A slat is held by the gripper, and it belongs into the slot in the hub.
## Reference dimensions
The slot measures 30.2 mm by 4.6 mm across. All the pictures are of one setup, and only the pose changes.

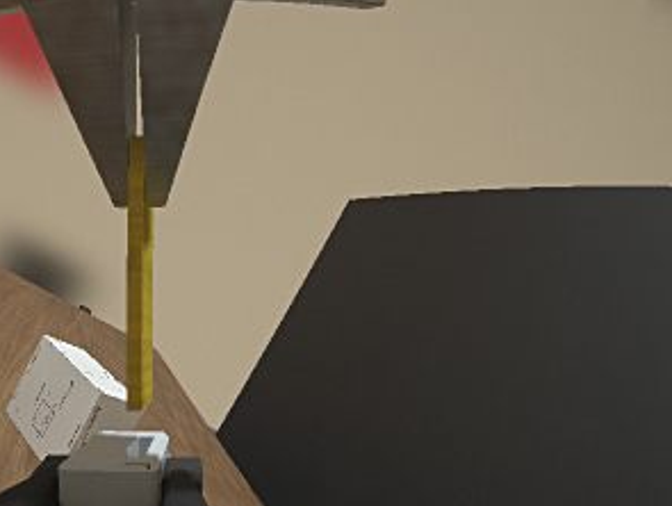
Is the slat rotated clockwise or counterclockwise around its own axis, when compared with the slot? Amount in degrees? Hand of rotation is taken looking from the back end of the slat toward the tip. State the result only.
0°
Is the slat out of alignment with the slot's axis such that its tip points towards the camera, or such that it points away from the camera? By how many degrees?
0°
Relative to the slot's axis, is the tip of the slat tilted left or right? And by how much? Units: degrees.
0°
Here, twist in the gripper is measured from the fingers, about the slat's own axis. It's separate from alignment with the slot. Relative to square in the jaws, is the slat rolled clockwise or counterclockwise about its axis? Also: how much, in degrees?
Counterclockwise, 1°
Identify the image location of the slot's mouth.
x=141, y=445

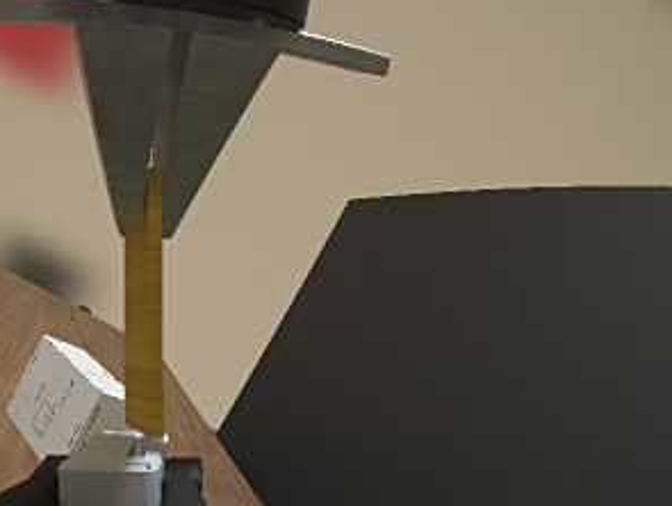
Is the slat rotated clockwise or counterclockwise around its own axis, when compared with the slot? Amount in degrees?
Counterclockwise, 19°
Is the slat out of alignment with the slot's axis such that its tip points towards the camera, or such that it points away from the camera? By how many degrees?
0°
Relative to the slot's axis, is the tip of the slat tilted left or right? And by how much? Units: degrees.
Right, 1°
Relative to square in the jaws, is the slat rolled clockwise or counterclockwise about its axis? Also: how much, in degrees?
Counterclockwise, 3°
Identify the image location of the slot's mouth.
x=141, y=445

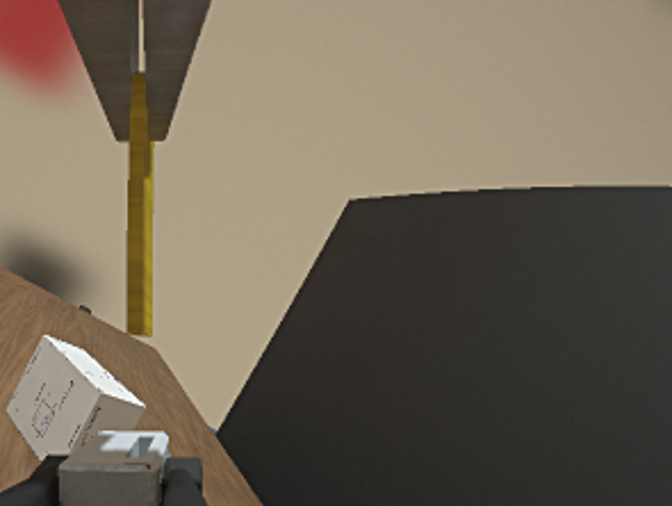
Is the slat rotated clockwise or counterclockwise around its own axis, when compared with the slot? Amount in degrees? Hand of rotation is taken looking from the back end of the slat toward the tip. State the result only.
0°
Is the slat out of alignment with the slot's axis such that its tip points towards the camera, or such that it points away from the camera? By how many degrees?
0°
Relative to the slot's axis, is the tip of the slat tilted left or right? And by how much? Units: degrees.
0°
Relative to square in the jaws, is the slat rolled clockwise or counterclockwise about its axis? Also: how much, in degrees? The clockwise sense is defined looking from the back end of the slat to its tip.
0°
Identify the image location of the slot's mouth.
x=141, y=445

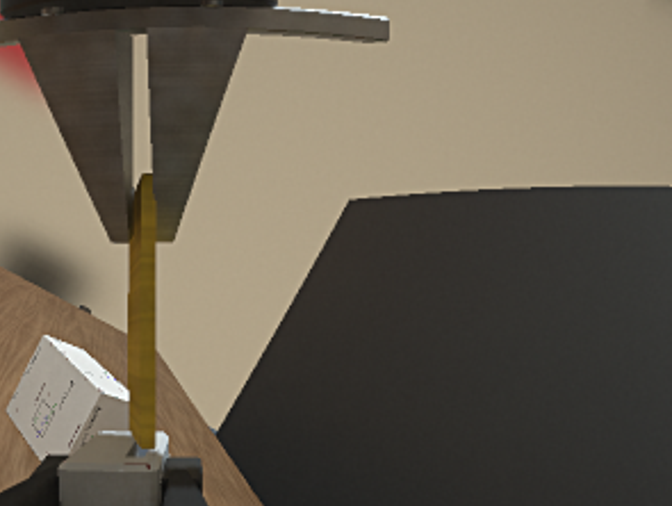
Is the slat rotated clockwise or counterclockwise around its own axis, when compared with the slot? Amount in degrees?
Counterclockwise, 13°
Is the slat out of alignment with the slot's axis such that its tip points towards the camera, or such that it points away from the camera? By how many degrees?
Away, 1°
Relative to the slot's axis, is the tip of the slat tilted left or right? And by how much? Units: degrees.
0°
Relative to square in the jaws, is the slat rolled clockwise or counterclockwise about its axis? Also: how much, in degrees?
Counterclockwise, 13°
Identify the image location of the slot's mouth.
x=141, y=445
